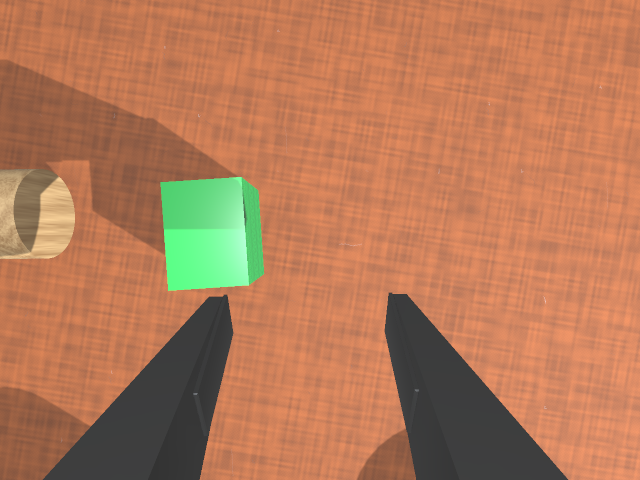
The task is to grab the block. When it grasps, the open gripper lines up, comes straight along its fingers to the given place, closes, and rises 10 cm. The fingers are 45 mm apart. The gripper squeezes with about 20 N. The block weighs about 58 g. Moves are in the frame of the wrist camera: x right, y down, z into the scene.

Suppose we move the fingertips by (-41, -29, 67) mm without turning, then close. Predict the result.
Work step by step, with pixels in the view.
Open fingertips: (175, 223) and (273, 222)
Their height above the table: 22 mm
Way in: clear.
The fingers overlap it by 32 mm from their tips.
Width at the pads: 31 mm
Once gripped, the pads press on it head-on.
Weight: about 58 g
Center of mass: (219, 234)
The pads can hold that.
Answer: It's held firmly, and lifts cleanly.
